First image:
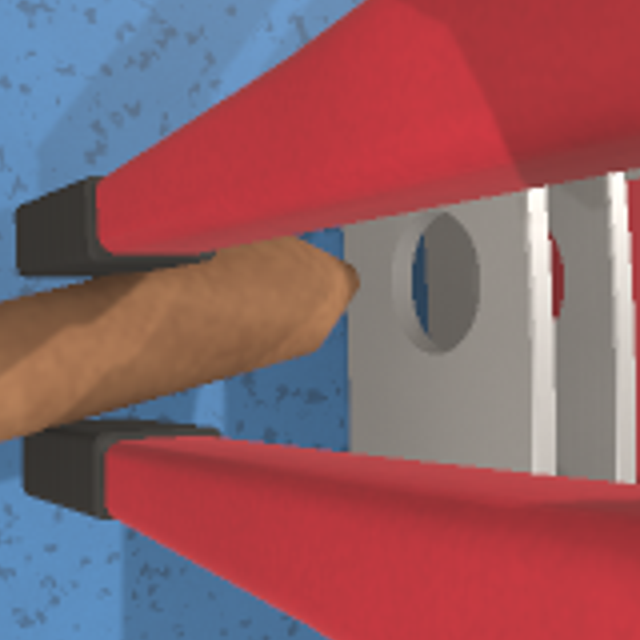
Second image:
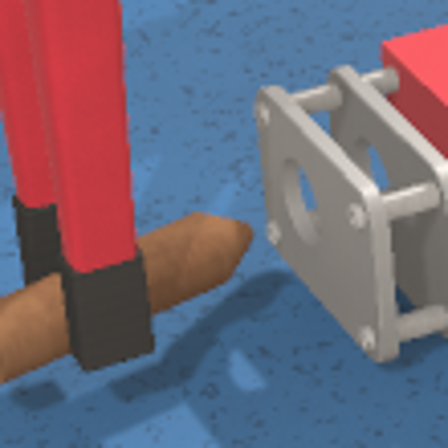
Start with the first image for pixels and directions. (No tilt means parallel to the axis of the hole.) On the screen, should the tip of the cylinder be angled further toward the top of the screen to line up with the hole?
No
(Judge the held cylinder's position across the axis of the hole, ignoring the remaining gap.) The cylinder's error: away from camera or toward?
Away from the camera.
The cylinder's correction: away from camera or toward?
Toward the camera.
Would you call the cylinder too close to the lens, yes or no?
No
